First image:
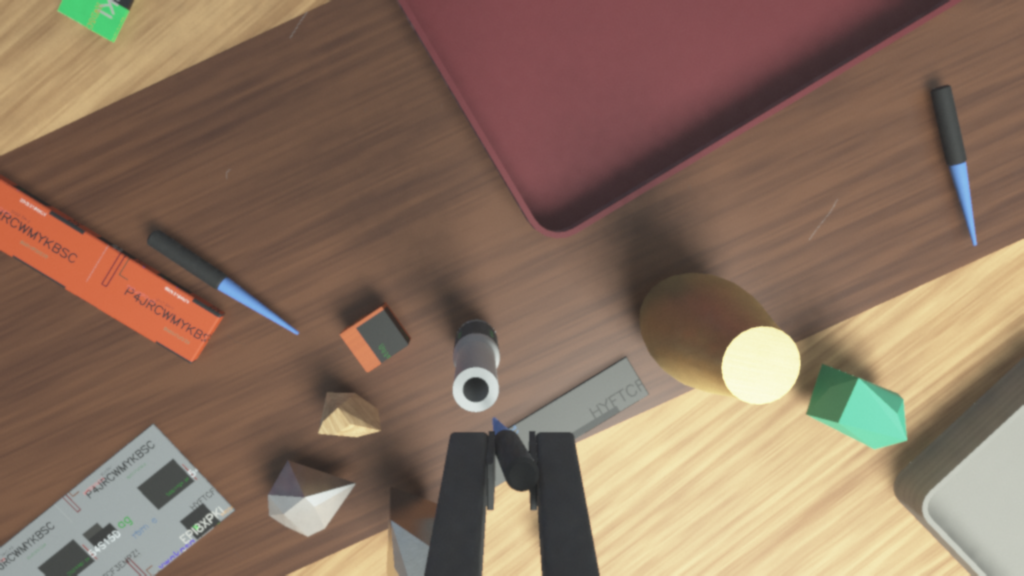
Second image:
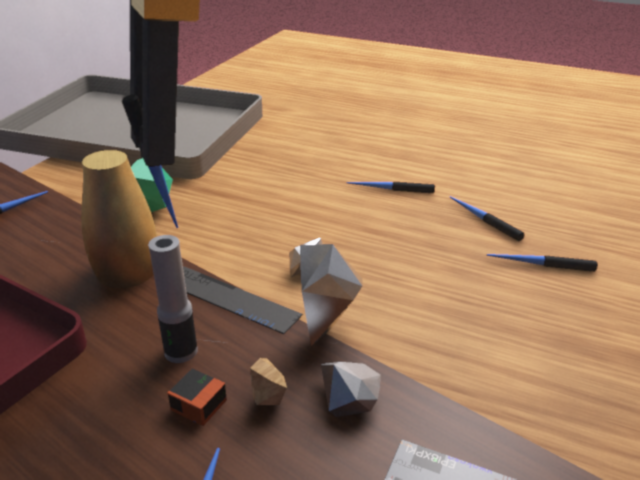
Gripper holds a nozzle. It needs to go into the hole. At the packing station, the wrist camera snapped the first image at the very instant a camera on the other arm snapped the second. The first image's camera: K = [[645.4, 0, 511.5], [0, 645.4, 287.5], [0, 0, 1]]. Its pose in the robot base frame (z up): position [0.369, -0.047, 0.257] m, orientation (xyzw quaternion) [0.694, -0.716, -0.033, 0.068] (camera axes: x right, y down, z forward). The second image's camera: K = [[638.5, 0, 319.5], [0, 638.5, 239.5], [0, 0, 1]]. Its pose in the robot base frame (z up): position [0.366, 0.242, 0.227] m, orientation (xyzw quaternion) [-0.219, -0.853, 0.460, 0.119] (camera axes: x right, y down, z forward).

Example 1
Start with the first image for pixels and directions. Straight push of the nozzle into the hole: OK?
Not yet. Swing the nozzle's back end 4° to the left and 10° away from the viewer, pivoting on its tip. Move the nozzle 6.0 mm to the left and 9.7 mm toward the viewer. Then push it straight in.
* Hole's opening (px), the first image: (475, 389)
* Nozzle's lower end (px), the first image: (494, 419)
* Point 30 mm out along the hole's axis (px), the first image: (475, 419)
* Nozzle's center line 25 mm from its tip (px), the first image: (501, 433)
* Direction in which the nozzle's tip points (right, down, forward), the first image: [-0.11, 0.03, 0.99]
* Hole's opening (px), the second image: (164, 243)
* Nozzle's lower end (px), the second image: (177, 227)
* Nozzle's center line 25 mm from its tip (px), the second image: (162, 188)
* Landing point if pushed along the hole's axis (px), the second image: (178, 232)
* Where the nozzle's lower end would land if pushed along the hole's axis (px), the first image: (493, 415)
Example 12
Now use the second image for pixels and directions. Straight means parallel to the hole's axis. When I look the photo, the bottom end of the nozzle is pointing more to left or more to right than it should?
right
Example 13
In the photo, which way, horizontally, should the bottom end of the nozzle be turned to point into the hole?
Left
